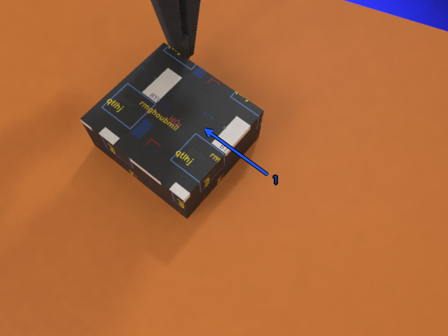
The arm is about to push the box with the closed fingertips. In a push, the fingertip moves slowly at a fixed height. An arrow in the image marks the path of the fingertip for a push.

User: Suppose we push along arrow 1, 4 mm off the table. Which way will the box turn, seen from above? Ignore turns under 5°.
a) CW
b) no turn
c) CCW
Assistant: c
